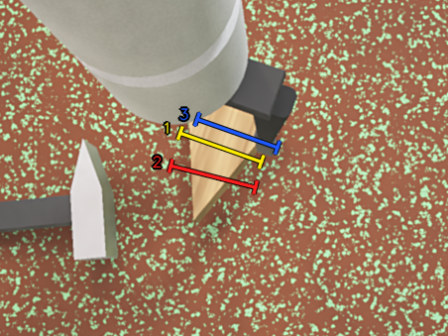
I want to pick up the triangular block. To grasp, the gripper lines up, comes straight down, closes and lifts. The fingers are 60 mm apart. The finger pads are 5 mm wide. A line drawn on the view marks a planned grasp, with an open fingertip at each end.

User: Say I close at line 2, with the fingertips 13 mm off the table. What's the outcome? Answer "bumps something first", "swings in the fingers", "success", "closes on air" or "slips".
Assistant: success
